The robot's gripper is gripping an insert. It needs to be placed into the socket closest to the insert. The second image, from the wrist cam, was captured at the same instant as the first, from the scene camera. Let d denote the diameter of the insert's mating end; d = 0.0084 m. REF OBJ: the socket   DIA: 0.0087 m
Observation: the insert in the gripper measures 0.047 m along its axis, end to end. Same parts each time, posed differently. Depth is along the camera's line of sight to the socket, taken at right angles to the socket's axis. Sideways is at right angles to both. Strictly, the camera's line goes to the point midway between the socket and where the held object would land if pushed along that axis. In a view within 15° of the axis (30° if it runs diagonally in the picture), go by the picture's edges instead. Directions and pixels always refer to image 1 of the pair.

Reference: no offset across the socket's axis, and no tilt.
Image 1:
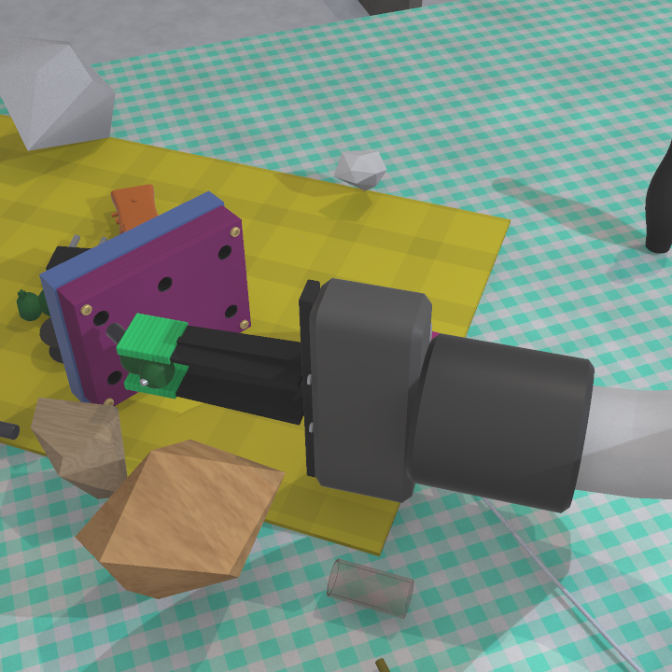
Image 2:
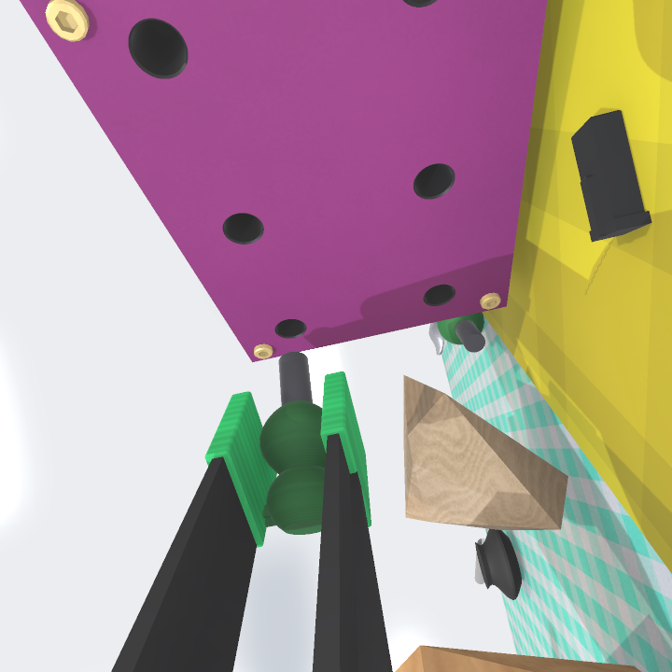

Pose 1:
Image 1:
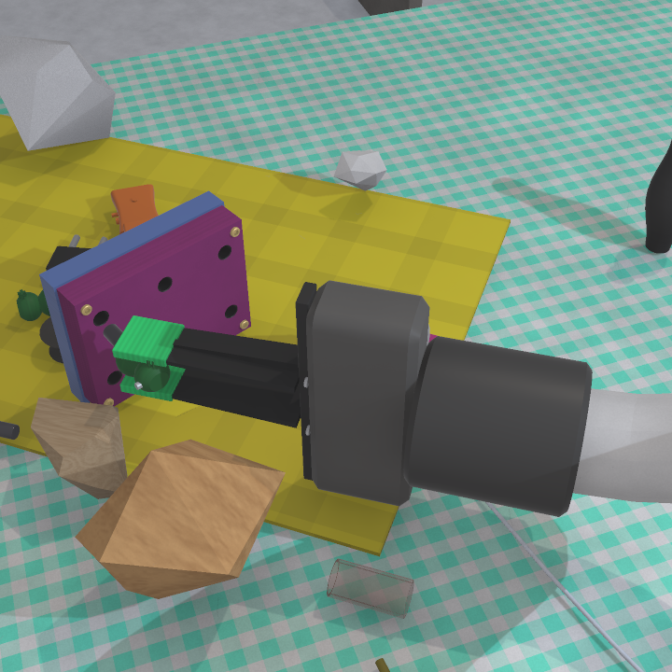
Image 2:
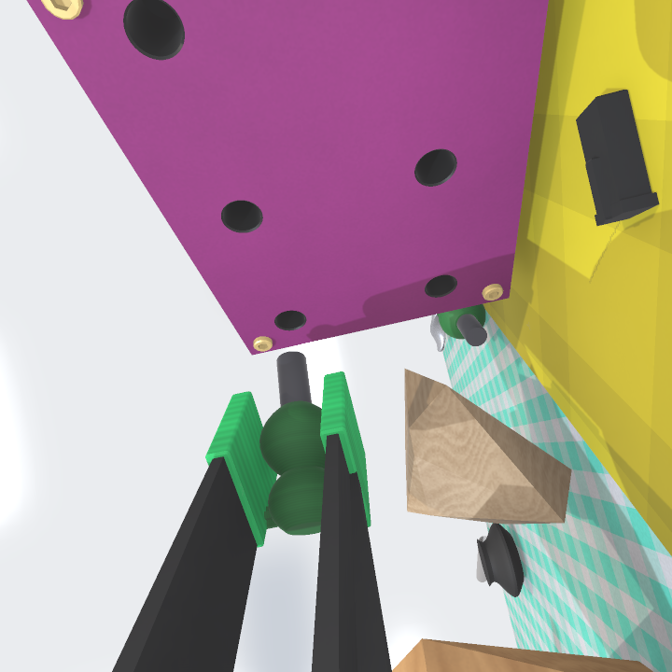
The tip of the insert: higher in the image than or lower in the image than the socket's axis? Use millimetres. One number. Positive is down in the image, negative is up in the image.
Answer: 1.4
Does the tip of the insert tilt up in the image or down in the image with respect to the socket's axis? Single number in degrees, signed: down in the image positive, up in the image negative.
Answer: -2
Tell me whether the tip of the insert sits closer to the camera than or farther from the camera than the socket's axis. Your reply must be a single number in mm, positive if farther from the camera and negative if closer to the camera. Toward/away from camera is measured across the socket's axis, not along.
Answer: -1.9
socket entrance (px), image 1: [101, 318]
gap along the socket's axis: 12.1 mm

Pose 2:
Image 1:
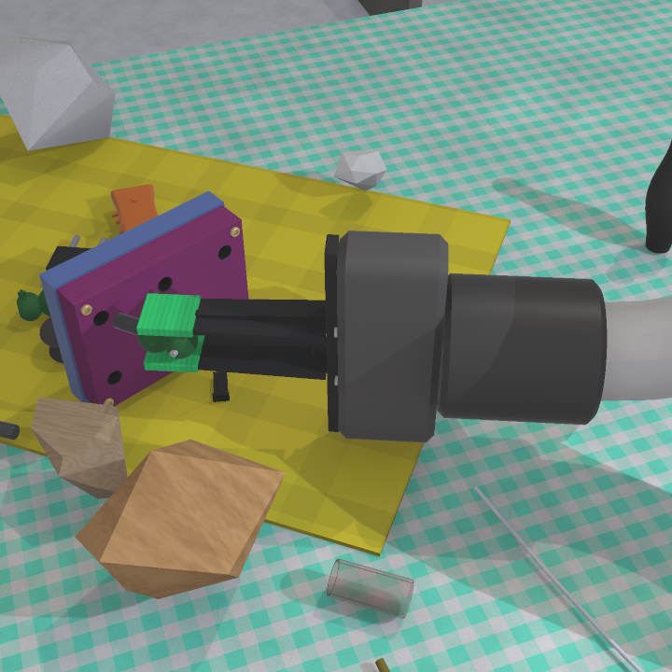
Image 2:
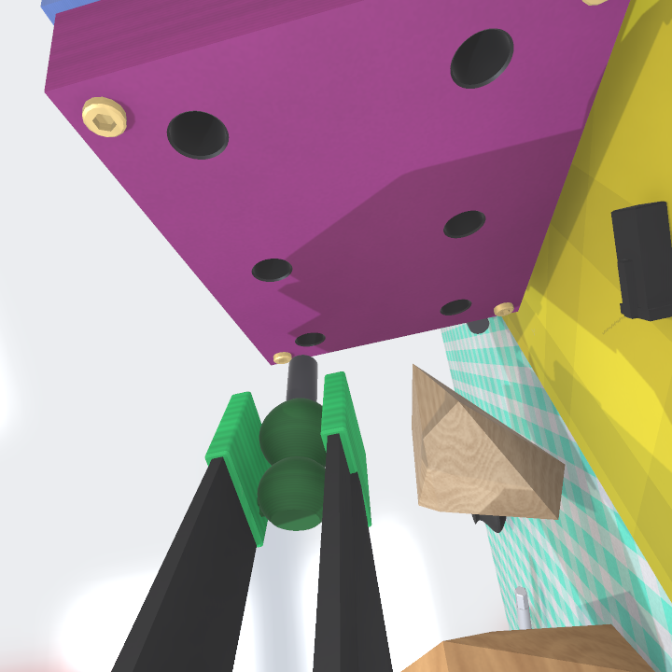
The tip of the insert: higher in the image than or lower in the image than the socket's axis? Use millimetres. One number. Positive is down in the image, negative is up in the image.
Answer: -5.0
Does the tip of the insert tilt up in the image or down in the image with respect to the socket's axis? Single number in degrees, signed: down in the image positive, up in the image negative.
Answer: 20
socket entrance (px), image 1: [101, 318]
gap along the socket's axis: 9.4 mm
